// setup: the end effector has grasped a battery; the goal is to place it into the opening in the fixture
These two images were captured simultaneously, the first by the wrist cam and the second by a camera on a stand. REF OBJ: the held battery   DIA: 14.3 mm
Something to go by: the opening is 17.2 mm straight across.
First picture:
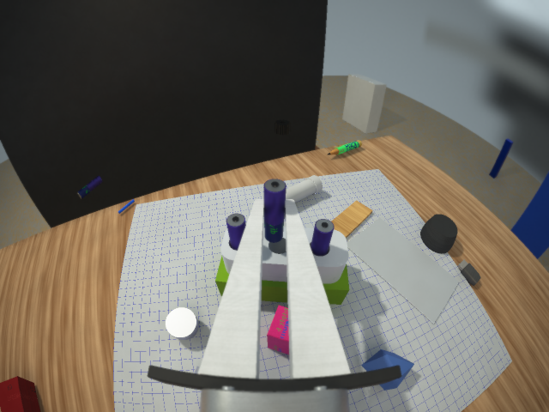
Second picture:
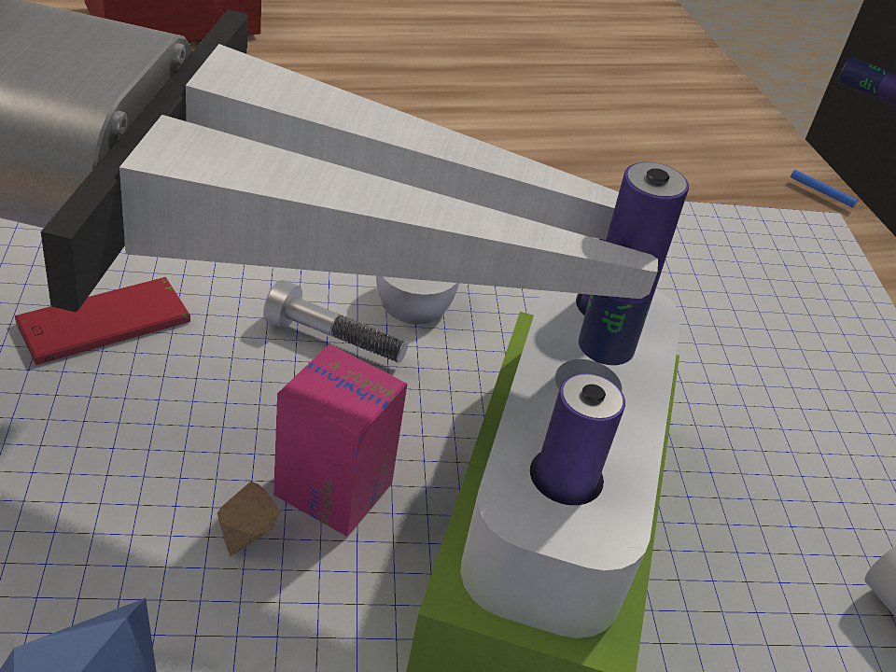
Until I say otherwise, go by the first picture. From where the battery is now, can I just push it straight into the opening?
Not yet. Move the battery 4 mm right and 2 mm closer to the camera. Then slide it straight in.
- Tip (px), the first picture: x=273, y=235
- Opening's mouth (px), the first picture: x=279, y=245
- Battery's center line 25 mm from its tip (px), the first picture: x=274, y=213
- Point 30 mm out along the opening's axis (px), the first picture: x=280, y=219
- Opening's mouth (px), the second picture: x=588, y=382
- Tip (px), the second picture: x=606, y=346
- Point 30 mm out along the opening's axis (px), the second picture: x=617, y=291
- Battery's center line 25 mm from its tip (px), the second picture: x=629, y=268
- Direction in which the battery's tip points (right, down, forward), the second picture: [-0.12, 0.73, 0.67]
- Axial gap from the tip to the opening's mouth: 9 mm
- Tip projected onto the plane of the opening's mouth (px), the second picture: x=597, y=373
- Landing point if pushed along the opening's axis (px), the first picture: x=273, y=243
